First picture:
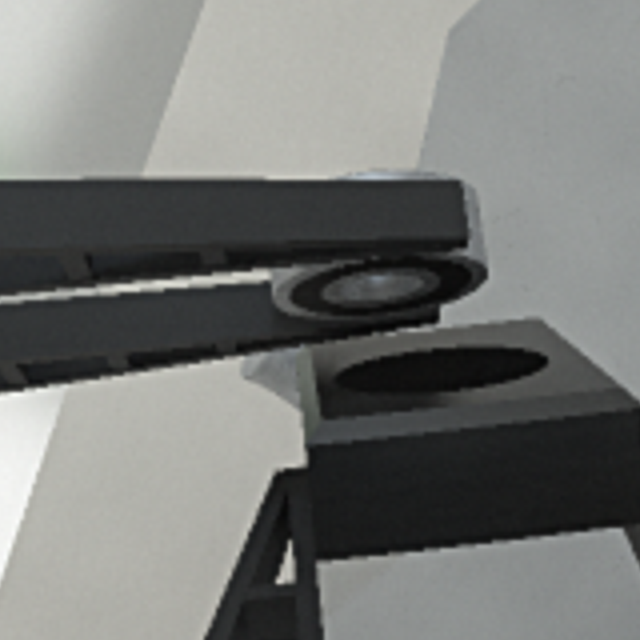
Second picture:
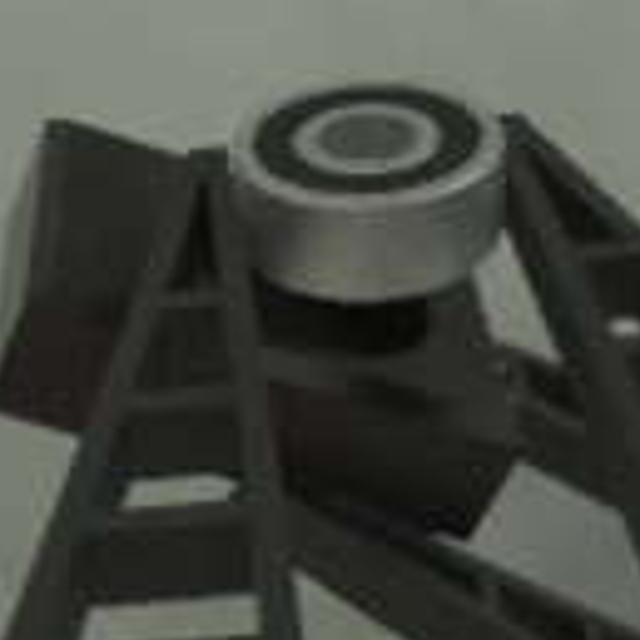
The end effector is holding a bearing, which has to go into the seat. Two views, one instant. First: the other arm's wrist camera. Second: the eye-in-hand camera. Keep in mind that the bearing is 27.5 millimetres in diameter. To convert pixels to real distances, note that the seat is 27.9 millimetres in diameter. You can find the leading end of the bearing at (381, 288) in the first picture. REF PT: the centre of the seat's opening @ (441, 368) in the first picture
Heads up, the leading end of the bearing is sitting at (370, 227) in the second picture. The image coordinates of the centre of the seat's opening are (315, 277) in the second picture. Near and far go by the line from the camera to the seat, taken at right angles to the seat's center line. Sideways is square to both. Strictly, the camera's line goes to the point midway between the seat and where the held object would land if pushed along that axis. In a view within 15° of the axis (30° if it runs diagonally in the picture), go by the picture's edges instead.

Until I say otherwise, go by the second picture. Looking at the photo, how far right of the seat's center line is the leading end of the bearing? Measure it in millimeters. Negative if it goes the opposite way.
3.0
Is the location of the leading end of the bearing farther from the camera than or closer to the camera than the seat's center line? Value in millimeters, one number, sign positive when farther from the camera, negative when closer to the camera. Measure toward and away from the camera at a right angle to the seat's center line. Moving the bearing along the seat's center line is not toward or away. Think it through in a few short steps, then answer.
The second picture: leading end at (370, 227), seat at (315, 277)
The first picture: leading end at (381, 288), seat at (441, 368)
Let g be the gap along the axis, d the offset away from the second picture's camera, and s the offset to the right in the second picture
s ≈ 3.0 mm
In the second picture it looks 7.1 mm out along the axis: 0.88 g + 0.47 d = 7.1
In the first picture it looks -6.6 mm across the axis (right is positive): 0.98 d - 0.21 s = -6.6
Solving: g = 11.3 mm, d = -6.1 mm
Answer: -6.1
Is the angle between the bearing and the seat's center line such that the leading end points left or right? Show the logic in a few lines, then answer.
Leading end at (370, 227)
10 mm back along its center line: (367, 141)
If it were straight, that would be at (409, 146)
The difference has a component of 40.4 px left
At about 9.86 px/mm, that's 40.4 / 9.86 = 4.1 mm
Its rear end leans asin(4.1 / 10) = 24° that way, so its leading end points right
Answer: right
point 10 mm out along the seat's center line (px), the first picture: (434, 291)
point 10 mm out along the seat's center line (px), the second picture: (351, 202)
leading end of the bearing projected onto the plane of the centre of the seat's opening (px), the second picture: (327, 313)
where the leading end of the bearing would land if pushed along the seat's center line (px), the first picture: (389, 375)
